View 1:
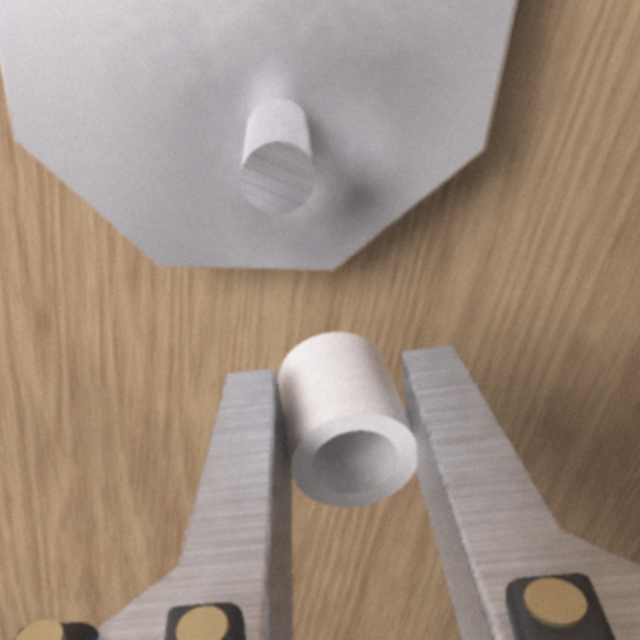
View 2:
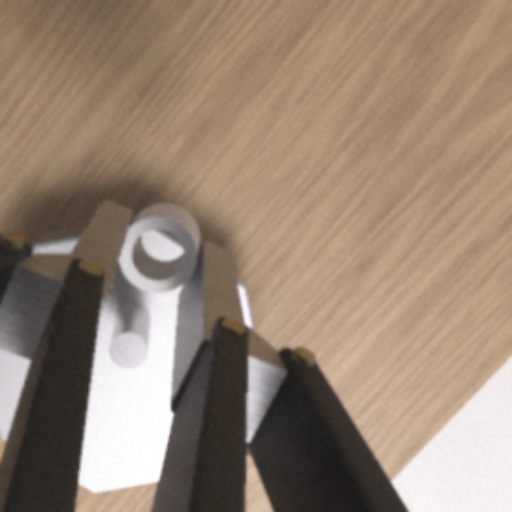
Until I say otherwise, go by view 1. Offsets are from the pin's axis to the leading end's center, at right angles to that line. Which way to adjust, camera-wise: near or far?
Near.
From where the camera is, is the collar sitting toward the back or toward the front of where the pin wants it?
back
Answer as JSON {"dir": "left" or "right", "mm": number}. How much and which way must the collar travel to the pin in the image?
{"dir": "left", "mm": 6.2}
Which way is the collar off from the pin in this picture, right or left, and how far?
Right, 6.2 mm
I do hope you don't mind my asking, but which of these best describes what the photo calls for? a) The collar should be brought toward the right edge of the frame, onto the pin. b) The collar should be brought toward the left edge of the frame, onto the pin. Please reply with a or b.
b
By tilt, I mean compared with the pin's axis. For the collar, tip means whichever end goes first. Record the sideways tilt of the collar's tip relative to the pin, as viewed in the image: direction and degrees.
Left, 4.9°
